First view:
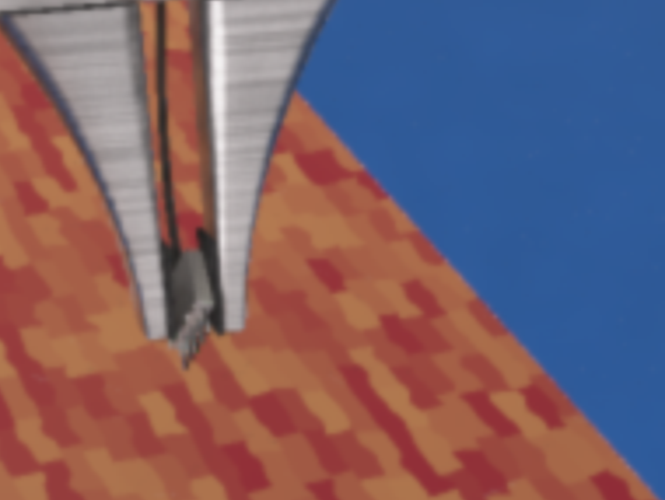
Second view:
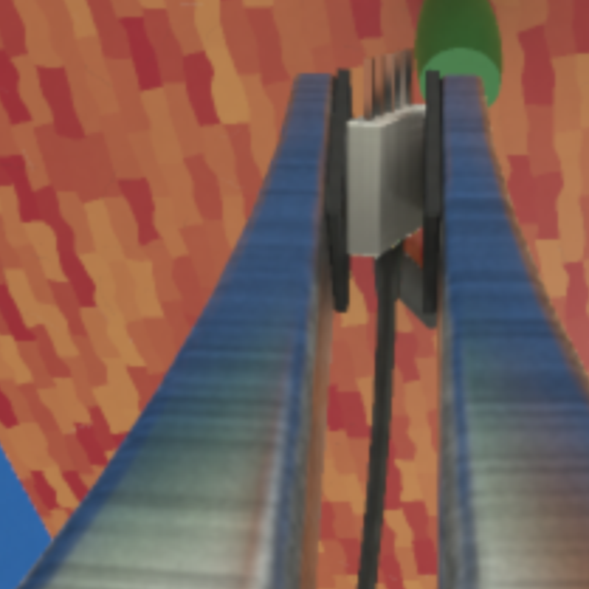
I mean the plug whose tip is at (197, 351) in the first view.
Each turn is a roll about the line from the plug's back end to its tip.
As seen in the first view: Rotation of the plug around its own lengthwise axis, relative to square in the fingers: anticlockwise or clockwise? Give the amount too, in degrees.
20.4 degrees clockwise

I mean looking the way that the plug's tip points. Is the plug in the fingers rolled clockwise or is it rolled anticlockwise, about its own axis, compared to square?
Anticlockwise

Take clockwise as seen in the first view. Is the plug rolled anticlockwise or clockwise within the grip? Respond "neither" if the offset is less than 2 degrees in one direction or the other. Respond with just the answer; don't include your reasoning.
Clockwise

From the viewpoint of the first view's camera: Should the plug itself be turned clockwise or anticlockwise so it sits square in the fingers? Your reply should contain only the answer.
Anticlockwise
